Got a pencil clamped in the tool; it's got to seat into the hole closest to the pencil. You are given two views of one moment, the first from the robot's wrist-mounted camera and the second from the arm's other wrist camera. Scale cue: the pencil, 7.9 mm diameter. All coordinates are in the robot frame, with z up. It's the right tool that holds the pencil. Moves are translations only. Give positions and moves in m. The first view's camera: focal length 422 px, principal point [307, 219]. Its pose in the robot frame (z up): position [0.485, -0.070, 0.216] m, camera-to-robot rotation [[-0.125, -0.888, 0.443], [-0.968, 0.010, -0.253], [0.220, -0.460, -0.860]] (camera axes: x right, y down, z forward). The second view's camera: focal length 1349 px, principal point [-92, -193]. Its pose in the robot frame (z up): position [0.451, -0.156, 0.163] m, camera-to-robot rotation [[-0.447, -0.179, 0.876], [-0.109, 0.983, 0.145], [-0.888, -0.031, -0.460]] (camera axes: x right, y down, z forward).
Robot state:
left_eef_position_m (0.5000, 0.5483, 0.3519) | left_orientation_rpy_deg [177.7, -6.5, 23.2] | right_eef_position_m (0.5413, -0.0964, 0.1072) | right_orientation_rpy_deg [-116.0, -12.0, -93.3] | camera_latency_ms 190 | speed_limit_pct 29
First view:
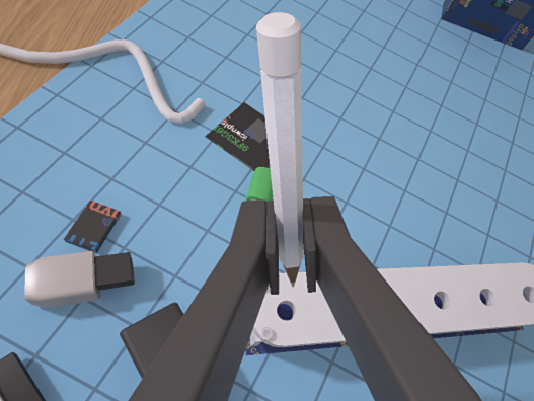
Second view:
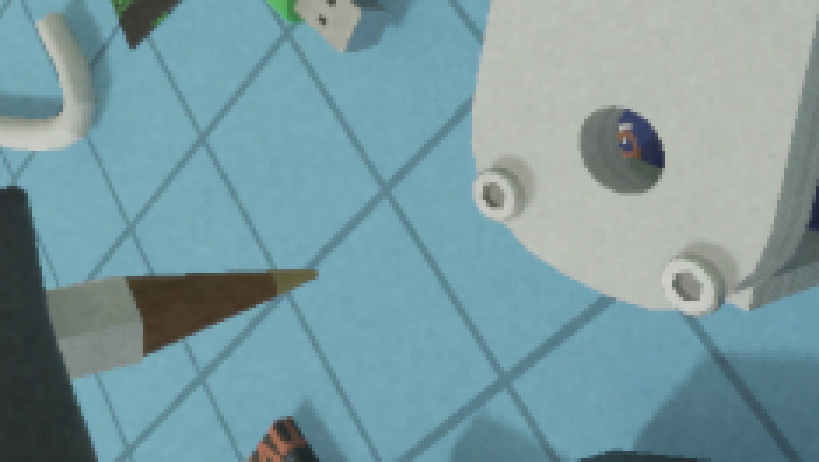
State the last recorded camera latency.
190 ms

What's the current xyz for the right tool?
(0.5413, -0.0964, 0.1072)

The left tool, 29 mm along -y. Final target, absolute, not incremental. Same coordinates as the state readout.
(0.5000, 0.5193, 0.3519)
